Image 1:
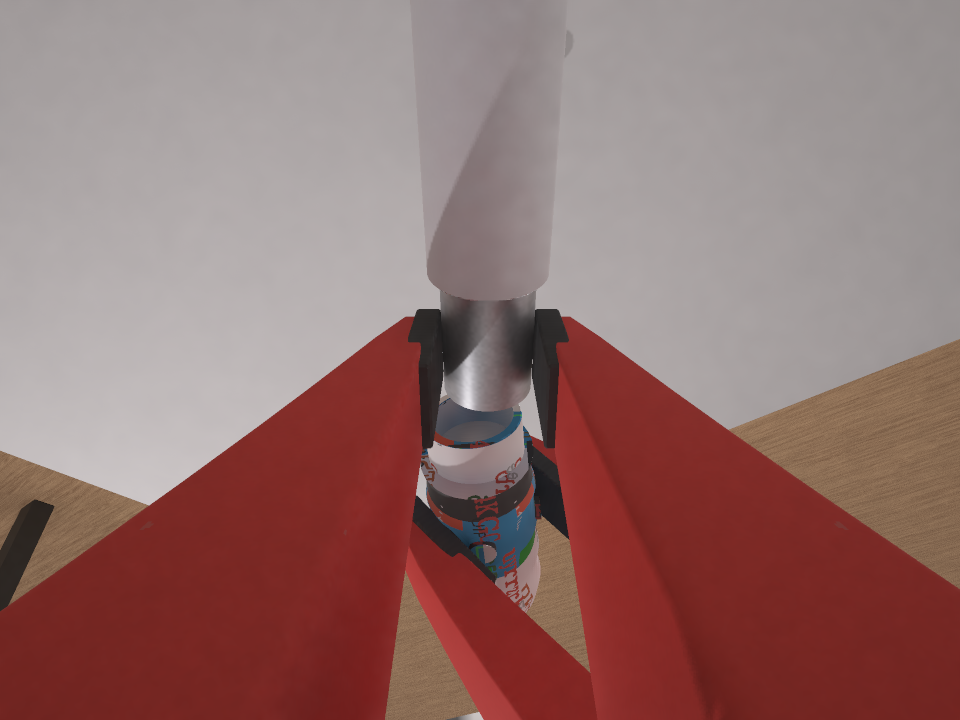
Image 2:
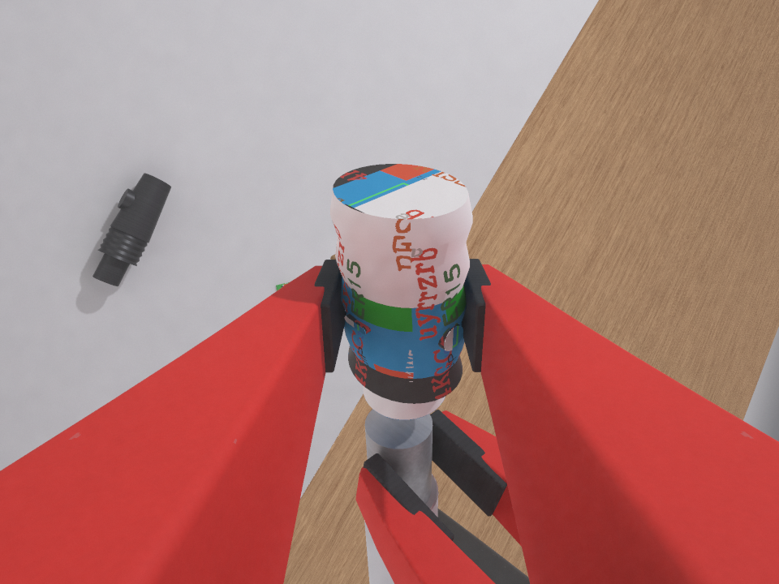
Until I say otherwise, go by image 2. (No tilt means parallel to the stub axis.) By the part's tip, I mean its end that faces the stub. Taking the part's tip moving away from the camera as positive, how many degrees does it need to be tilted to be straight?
-6.7°
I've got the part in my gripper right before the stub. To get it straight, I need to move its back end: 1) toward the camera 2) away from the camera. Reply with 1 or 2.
2
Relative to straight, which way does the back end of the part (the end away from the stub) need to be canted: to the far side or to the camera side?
Far side
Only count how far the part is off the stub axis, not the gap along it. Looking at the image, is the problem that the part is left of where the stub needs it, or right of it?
It's right of it.
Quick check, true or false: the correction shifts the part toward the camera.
True
